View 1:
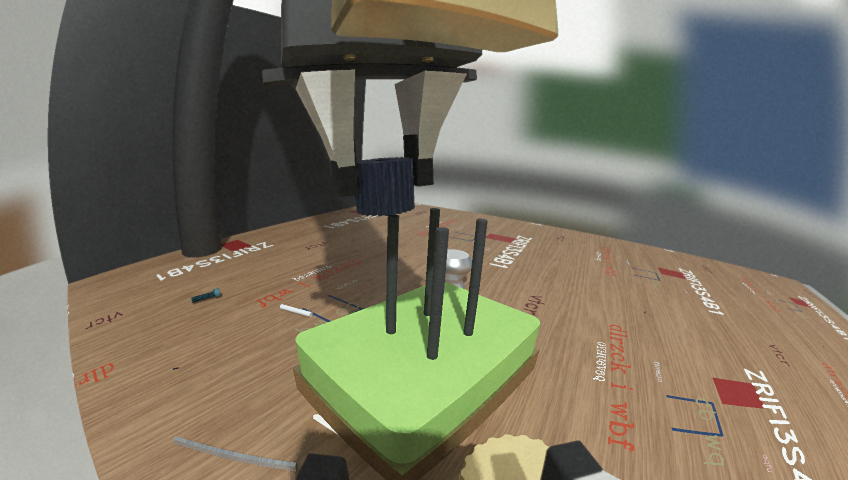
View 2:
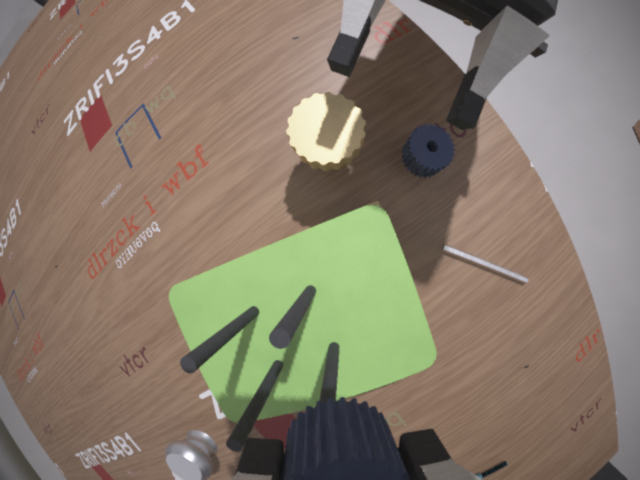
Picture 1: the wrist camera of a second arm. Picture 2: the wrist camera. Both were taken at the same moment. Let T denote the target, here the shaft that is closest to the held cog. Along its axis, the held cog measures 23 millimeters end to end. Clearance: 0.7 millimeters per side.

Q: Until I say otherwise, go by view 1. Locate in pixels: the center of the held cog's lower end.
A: x=385, y=208

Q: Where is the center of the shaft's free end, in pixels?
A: x=393, y=215

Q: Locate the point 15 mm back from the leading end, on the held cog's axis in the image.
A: x=383, y=177

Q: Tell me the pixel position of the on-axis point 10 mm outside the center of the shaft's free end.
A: x=394, y=195

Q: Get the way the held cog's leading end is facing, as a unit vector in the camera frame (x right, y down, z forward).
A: [0.04, 0.94, 0.33]

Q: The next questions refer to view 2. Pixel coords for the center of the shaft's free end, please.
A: x=323, y=429

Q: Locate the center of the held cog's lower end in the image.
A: x=338, y=436

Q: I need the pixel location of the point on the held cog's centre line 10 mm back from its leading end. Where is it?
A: x=341, y=460

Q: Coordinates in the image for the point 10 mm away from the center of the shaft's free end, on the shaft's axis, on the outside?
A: x=320, y=451

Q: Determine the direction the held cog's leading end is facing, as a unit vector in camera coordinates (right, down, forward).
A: [-0.02, -0.01, 1.00]

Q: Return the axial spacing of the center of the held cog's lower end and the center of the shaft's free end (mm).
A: 3.7 mm

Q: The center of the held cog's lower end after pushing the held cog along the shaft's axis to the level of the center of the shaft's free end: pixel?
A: x=338, y=429

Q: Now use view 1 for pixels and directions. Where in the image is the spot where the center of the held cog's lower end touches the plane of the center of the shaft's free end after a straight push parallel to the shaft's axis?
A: x=385, y=216

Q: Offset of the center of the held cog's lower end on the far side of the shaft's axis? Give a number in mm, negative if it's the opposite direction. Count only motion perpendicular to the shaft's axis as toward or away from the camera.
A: -1.8

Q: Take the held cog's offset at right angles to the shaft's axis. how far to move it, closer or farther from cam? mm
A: farther, 1.8 mm

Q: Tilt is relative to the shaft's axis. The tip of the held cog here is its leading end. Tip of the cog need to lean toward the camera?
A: Yes

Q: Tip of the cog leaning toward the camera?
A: No

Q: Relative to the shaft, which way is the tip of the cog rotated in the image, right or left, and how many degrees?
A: Right, 6 degrees

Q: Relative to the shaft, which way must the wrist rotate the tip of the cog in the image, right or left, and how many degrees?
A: Left, 6 degrees

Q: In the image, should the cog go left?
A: No

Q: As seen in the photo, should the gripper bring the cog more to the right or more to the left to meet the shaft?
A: It should bring it more to the right.

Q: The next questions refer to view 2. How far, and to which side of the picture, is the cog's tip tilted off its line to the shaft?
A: 6° to the left

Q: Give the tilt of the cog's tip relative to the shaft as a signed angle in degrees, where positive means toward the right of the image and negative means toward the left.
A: -6°
